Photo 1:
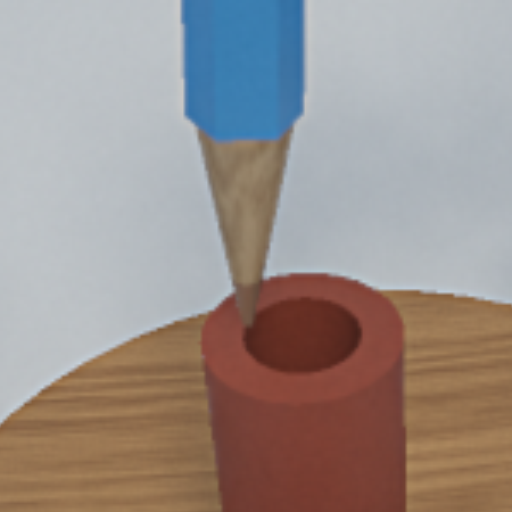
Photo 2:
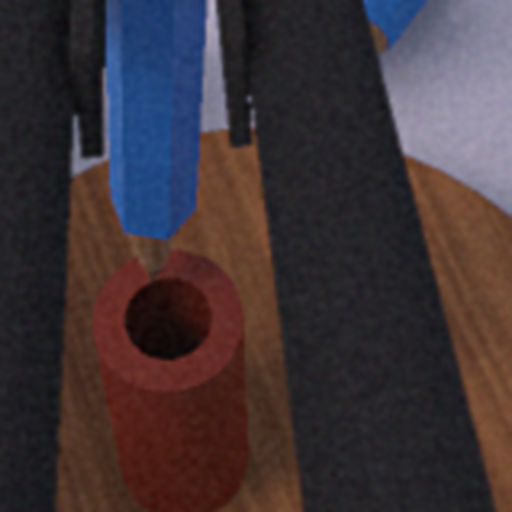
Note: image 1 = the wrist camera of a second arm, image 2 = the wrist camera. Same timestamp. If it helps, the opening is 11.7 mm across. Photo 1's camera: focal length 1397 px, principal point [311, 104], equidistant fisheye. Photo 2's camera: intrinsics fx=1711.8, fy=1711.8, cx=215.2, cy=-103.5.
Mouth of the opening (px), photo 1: [302, 334]
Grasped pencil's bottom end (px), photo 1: [247, 323]
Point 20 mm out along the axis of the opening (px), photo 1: [291, 163]
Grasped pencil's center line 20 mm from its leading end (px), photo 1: [245, 143]
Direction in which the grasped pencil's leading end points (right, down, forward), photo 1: [-0.01, 0.88, 0.47]
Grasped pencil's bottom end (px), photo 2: [152, 277]
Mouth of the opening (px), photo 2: [168, 318]
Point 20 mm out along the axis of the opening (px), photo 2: [159, 249]
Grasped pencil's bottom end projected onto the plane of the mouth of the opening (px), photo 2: [153, 285]
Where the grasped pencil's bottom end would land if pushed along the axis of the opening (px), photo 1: [249, 340]
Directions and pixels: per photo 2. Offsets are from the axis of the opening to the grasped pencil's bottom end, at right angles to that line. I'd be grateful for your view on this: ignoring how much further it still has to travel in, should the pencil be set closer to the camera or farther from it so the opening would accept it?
closer
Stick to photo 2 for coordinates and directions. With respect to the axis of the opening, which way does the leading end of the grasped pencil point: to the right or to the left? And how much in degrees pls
3 degrees left
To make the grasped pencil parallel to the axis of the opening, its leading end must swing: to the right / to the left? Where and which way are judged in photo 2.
Right
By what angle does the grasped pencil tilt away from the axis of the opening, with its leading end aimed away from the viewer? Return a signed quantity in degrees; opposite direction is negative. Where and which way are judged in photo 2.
3
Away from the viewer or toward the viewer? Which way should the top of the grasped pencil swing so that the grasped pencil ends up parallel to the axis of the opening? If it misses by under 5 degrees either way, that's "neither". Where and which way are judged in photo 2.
neither
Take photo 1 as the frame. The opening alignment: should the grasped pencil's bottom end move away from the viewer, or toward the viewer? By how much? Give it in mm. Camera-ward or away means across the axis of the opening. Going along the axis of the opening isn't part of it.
0.3 mm away
